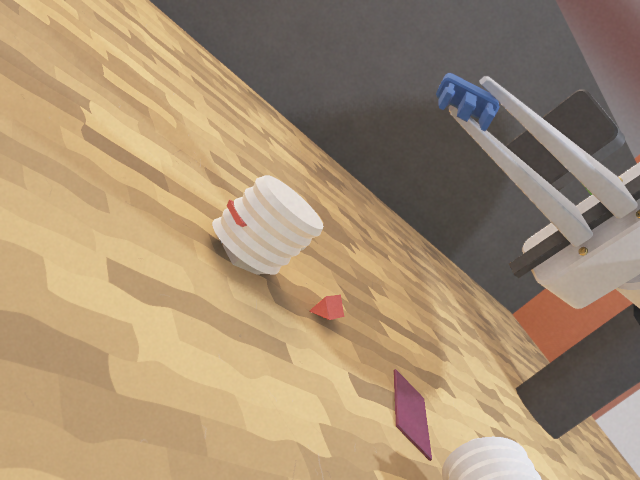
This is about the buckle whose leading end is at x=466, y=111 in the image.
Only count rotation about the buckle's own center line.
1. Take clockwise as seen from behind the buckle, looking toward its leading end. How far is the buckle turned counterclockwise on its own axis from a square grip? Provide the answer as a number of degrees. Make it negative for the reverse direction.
-20
